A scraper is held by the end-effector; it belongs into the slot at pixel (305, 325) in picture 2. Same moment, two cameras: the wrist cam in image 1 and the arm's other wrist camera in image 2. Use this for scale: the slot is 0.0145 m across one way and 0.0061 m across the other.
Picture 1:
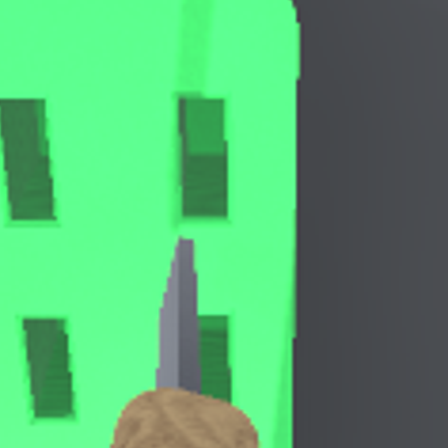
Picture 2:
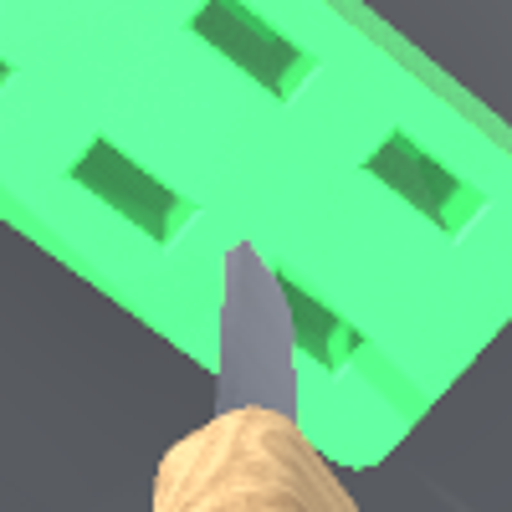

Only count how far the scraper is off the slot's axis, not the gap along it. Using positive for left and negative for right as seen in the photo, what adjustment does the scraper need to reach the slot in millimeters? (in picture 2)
-4.6 mm
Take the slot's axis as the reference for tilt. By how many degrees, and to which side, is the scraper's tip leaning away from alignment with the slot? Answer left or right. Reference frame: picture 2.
2 degrees, right
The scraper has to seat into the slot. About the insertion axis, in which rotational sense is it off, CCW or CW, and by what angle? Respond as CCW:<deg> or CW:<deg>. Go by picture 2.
CW:16
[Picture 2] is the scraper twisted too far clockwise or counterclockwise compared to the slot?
clockwise
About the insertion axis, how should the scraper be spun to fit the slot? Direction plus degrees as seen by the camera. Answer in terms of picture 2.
CCW 16°
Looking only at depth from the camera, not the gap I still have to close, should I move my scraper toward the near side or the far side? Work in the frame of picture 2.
Toward the far side.
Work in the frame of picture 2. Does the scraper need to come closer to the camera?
No.
